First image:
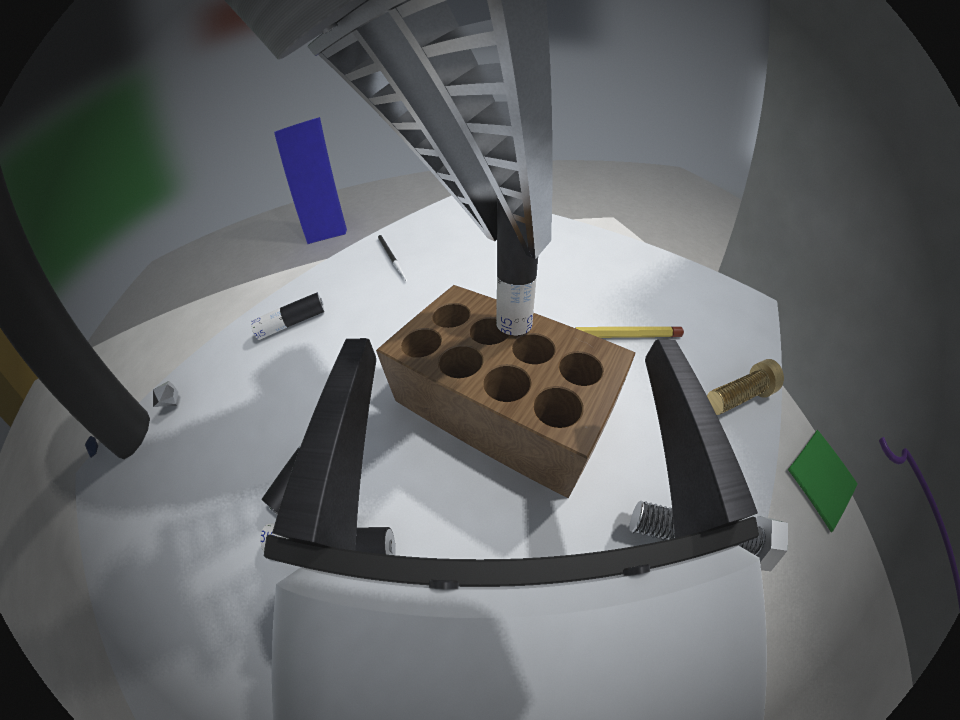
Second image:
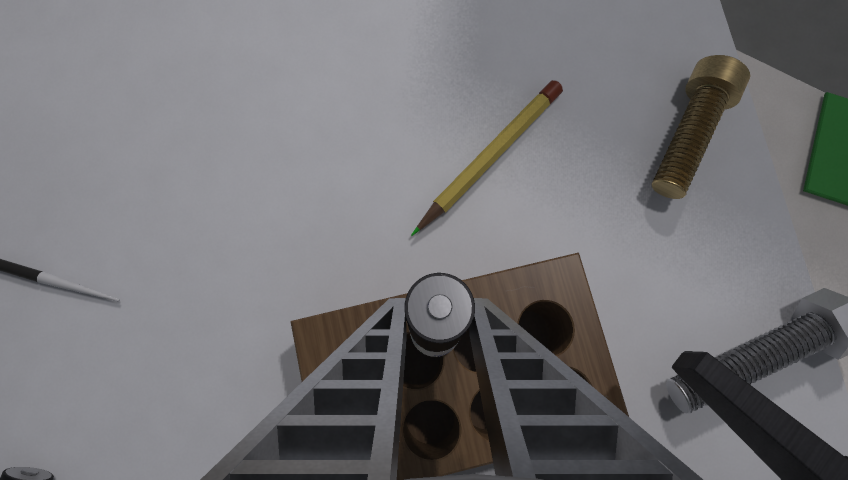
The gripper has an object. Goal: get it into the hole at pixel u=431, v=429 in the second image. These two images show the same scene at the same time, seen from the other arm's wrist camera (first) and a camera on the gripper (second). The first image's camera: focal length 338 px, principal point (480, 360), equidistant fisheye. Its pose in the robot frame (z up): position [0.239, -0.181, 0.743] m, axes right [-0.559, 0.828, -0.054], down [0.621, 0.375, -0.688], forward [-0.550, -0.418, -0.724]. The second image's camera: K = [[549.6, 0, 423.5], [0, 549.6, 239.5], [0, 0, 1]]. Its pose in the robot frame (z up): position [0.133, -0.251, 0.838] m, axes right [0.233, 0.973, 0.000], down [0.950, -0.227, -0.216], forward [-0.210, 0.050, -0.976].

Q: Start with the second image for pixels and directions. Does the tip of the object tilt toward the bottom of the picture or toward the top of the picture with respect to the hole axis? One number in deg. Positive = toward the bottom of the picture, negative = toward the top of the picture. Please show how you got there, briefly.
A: Tip at (435, 331)
50 mm back along its center line: (438, 314)
If it were straight, that would be at (438, 322)
The difference has a component of 7.8 px toward the top of the picture
At about 3.56 px/mm, that's 7.8 / 3.56 = 2.2 mm
Its rear end leans asin(2.2 / 50) = 3° that way, so its tip points toward the bottom of the picture
Answer: 3

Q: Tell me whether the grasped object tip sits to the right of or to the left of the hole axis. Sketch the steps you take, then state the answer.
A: Tip at (435, 331), hole at (431, 429)
Gap along the axis ≈ 1.9 mm
Pushed straight in, it lands at (435, 331)
Its miss has a component of 4.0 px right
Scale that way ≈ 2.72 px/mm
Offset = 4.0 / 2.72 = 1.5 mm
Answer: right

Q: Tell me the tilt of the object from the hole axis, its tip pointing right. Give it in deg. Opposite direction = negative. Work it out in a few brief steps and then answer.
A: Tip at (435, 331)
50 mm back along its center line: (438, 314)
If it were straight, that would be at (438, 322)
The difference has a component of 0.3 px left
At about 3.53 px/mm, that's 0.3 / 3.53 = 0.1 mm
Its rear end leans asin(0.1 / 50) = 0° that way
Answer: 0

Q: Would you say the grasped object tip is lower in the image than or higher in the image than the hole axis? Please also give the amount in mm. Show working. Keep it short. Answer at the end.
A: Tip at (435, 331), hole at (431, 429)
Gap along the axis ≈ 1.9 mm
Pushed straight in, it lands at (435, 331)
Its miss has a component of 97.9 px toward the top of the picture
Scale that way ≈ 2.8 px/mm
Offset = 97.9 / 2.8 = 35.0 mm
Answer: 35.0 mm higher
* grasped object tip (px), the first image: (514, 324)
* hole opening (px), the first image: (460, 360)
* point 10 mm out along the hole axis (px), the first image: (458, 345)
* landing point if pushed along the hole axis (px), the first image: (514, 327)
